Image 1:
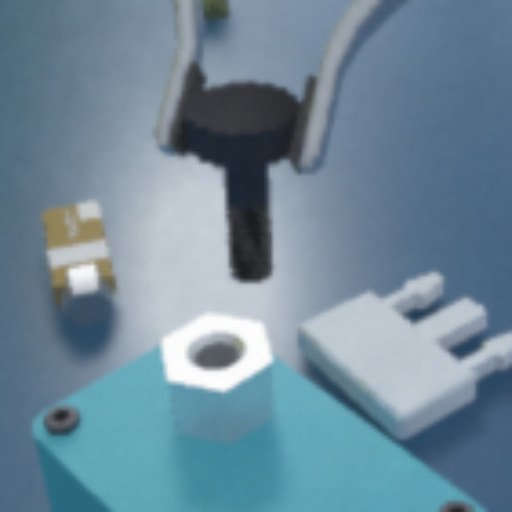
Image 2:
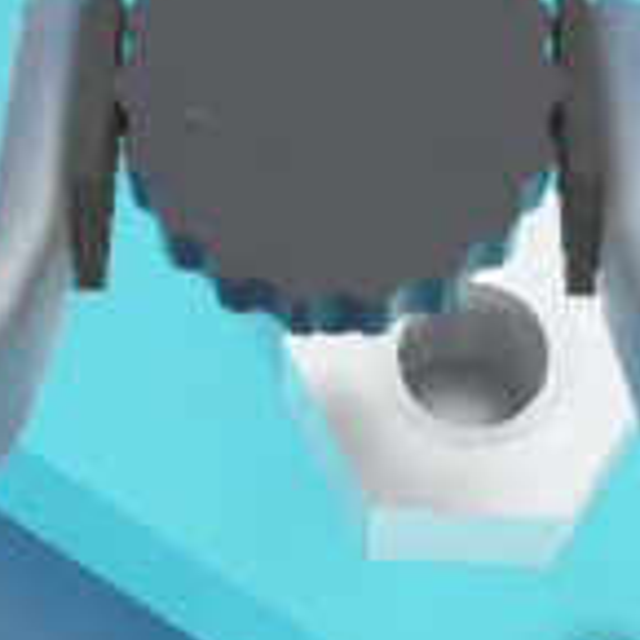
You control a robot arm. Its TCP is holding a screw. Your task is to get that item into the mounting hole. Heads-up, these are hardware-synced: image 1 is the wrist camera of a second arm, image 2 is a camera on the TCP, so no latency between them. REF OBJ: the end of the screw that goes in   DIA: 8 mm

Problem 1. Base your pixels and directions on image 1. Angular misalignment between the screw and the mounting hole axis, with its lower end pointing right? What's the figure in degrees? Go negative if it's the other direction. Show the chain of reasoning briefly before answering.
Lower end at (251, 272)
30 mm back along its center line: (243, 123)
If it were straight, that would be at (239, 127)
The difference has a component of 5.1 px right
At about 6.11 px/mm, that's 5.1 / 6.11 = 0.8 mm
Its rear end leans asin(0.8 / 30) = 2° that way, so its lower end points left
Answer: -2

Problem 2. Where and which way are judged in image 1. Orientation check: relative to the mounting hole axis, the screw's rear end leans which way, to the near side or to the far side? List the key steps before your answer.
If it were straight, the screw would be seen about 53° from end-on
It's seen about 55° from end-on
Its rear end leans 55 - 53 = 2° to the far side, so its lower end points to the near side
Answer: far side

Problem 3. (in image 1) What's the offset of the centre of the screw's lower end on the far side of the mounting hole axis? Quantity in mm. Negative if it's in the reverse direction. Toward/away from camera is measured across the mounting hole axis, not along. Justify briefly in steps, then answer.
Image 1: lower end at (251, 272), mounting hole at (216, 350)
Image 2: lower end at (336, 262), mounting hole at (475, 347)
Let g be the gap along the axis, d the offset away from image 1's camera, and s the offset to the right in image 1
s ≈ 7.7 mm
In image 1 it looks 13.0 mm out along the axis: 0.76 g + 0.65 d - 0.01 s = 13.0
In image 2 it looks 2.8 mm out along the axis: 0.25 g - 0.8 d - 0.55 s = 2.8
Solving: g = 19.5 mm, d = -2.7 mm
Answer: -2.7

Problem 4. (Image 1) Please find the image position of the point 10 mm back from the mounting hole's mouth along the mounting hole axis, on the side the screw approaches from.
(211, 309)

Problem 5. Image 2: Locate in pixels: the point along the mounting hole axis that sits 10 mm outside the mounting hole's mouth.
(484, 300)

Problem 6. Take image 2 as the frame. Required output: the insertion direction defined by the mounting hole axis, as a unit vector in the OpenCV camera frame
[-0.02, 0.37, 0.93]

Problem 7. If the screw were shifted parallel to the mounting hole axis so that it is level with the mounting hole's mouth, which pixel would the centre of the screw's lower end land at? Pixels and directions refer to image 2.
(331, 357)

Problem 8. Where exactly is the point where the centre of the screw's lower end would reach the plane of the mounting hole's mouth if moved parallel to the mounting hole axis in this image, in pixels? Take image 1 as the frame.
(258, 354)
